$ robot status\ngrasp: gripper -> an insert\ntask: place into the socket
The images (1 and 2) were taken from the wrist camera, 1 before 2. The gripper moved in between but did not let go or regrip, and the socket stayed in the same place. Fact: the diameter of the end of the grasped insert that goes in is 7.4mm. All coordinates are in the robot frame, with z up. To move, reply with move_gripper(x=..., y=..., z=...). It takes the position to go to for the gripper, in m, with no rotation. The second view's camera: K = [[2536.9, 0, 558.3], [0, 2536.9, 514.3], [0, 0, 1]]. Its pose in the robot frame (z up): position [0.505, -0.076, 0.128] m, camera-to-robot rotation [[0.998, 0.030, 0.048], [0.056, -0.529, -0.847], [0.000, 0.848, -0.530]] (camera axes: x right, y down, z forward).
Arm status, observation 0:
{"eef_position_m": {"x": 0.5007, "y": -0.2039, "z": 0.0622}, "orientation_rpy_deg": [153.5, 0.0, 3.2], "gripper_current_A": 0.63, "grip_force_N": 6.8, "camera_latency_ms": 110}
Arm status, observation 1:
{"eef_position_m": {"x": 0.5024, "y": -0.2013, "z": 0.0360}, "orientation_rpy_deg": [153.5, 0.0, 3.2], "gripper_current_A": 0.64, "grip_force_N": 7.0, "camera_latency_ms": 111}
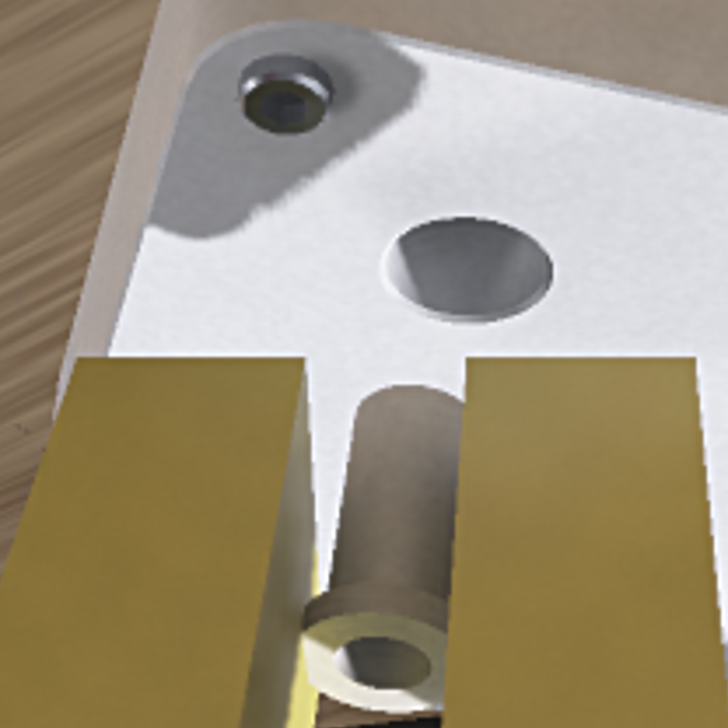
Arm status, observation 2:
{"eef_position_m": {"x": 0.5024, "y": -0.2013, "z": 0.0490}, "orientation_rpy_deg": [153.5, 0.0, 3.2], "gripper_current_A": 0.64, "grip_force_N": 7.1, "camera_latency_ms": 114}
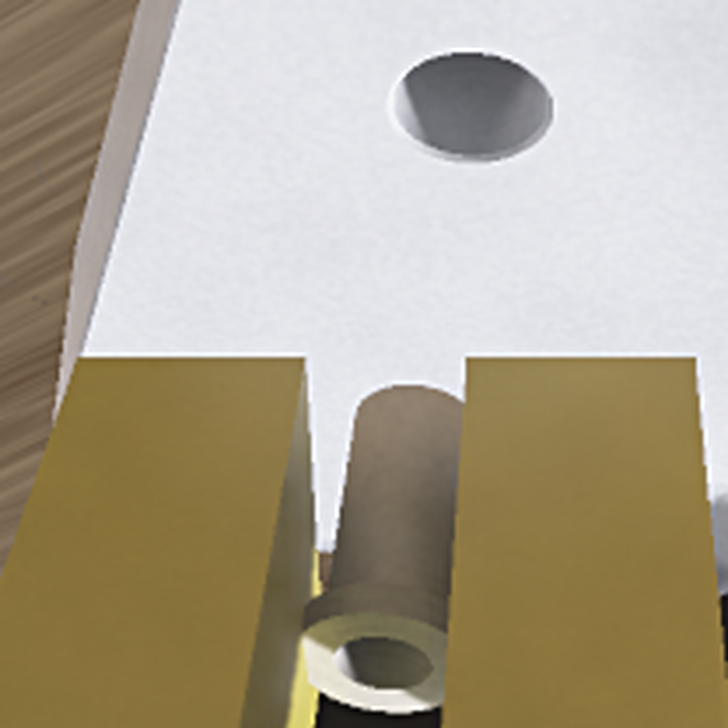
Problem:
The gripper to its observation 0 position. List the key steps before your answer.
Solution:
Now at {"x": 0.5024, "y": -0.2013, "z": 0.0490}
Move by {"x": -0.0017, "y": -0.0026, "z": 0.0132}
x: 0.5024 - 0.0017 = 0.5007
y: -0.2013 - 0.0026 = -0.2039
z: 0.0490 + 0.0132 = 0.0622
Answer: move_gripper(x=0.5007, y=-0.2039, z=0.0622)
